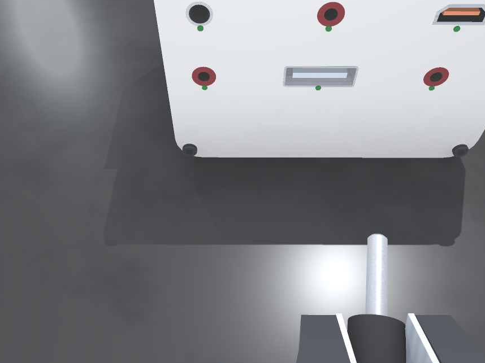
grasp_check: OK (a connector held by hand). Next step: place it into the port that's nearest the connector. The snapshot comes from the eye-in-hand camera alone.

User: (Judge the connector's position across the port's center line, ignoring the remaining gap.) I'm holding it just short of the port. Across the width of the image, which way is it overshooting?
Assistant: To the left.
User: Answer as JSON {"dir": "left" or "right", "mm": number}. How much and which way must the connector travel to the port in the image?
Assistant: {"dir": "right", "mm": 1}
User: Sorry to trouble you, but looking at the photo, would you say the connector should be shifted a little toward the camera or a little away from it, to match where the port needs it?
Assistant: toward
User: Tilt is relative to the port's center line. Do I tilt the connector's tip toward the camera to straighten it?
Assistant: No.
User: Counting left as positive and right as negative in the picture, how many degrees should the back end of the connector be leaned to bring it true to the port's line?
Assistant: -11.5°
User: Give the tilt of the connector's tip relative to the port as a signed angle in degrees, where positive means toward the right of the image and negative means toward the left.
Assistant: +11.5°
